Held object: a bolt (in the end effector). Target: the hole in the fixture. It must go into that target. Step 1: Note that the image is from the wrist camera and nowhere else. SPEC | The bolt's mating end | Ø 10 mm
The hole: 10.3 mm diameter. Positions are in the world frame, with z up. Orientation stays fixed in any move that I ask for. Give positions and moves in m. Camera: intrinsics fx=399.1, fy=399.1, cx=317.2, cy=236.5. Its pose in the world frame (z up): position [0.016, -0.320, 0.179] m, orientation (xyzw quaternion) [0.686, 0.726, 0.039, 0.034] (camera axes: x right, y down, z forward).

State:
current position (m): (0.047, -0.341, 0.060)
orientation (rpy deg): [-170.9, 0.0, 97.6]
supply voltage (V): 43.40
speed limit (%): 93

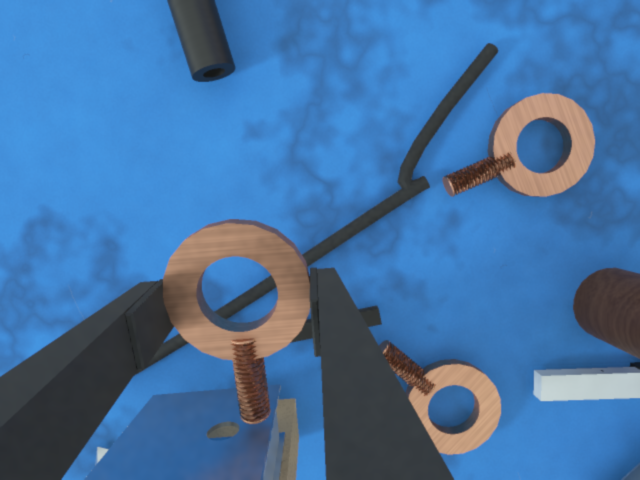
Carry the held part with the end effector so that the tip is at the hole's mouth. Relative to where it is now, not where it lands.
(0.005, -0.010, 0.002)
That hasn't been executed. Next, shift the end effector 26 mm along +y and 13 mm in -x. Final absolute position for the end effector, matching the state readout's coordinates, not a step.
(0.034, -0.315, 0.060)
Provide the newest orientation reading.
[-170.9, 0.0, 97.6]
